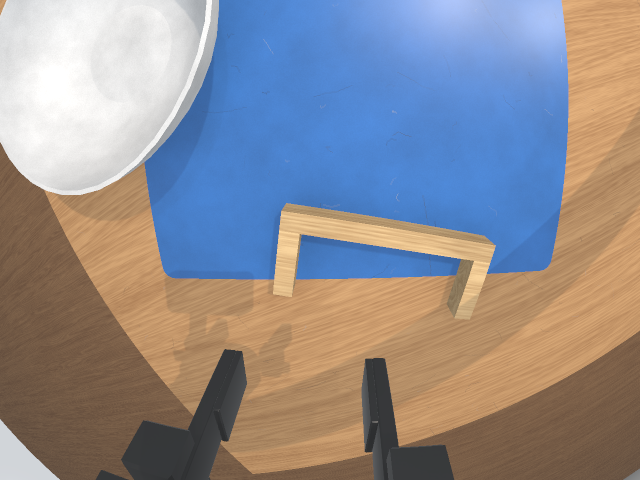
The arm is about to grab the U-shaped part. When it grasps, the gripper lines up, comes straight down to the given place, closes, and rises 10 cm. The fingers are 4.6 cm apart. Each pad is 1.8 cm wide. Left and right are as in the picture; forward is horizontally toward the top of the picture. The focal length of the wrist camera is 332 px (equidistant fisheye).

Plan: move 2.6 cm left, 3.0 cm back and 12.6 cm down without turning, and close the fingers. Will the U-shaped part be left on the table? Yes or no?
No

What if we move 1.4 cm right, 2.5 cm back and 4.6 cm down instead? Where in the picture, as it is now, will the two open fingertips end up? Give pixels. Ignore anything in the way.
[295, 348] and [380, 351]

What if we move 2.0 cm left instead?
[199, 362] and [311, 373]

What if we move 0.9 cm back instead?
[247, 382] and [361, 389]

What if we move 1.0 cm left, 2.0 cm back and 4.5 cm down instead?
[251, 339] and [336, 344]

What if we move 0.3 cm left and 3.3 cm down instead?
[256, 321] and [353, 326]

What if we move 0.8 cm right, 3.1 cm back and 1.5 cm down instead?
[277, 395] and [374, 399]

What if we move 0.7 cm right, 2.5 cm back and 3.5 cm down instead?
[279, 359] and [369, 363]

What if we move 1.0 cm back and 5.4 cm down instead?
[271, 315] and [356, 319]
